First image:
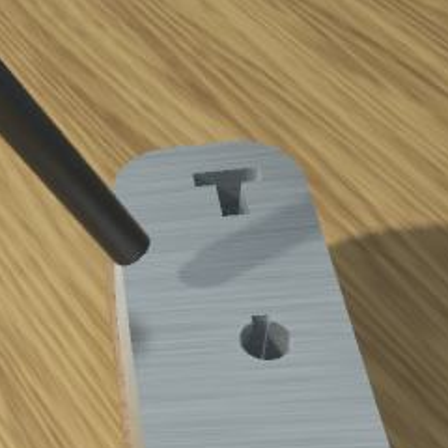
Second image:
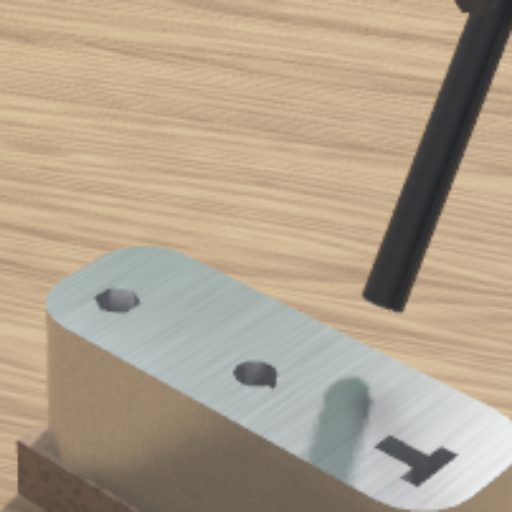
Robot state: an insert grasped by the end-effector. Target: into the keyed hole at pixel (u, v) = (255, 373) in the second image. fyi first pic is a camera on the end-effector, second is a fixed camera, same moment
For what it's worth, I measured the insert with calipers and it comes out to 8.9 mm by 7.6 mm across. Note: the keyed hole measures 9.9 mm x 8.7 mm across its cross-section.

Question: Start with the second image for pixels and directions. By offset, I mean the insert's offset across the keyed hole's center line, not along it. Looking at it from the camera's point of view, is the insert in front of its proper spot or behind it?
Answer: behind
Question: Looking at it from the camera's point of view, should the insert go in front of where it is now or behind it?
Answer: front
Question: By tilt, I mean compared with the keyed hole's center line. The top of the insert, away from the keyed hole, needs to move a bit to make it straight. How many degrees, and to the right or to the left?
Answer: 18° to the left
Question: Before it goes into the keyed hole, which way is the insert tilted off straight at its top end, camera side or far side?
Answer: Far side
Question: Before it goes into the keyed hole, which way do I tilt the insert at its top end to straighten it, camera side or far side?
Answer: Camera side
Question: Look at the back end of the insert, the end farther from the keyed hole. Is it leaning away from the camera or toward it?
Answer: Away
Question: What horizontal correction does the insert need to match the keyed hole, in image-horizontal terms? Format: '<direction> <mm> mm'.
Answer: left 23.5 mm
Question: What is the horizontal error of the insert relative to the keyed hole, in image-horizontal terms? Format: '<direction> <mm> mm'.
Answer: right 23.5 mm
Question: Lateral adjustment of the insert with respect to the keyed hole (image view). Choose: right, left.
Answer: Left
